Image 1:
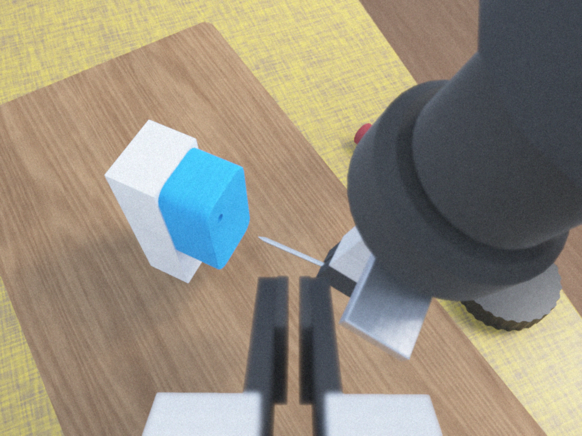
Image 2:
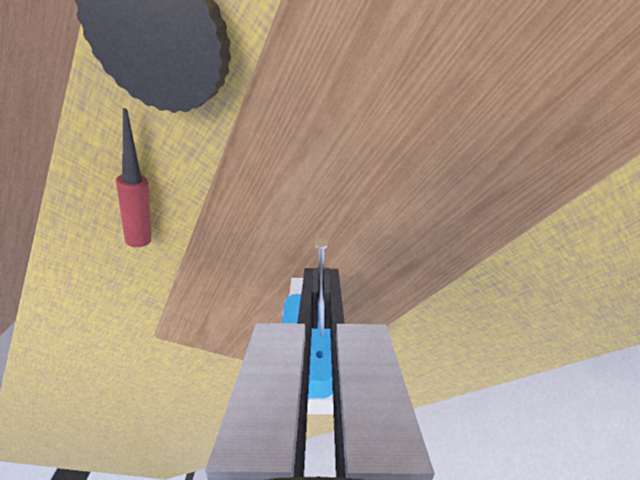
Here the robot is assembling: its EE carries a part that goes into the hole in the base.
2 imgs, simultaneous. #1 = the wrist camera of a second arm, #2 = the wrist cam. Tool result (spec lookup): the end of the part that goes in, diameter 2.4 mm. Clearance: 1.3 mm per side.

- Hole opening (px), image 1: (220, 218)
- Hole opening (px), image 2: (319, 354)
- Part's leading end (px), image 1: (258, 236)
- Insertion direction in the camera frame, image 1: [-0.90, -0.38, 0.22]
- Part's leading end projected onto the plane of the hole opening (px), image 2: (321, 355)
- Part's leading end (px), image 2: (321, 337)
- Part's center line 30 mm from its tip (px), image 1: (315, 261)
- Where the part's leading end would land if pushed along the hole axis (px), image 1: (219, 219)
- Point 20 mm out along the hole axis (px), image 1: (256, 234)
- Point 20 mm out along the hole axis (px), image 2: (319, 337)
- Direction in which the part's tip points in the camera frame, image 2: [0.00, 0.75, 0.66]
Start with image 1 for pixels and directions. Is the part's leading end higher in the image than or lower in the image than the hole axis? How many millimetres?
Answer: Lower, 1 mm
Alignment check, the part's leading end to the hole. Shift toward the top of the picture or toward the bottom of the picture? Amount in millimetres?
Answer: Up, 1 mm
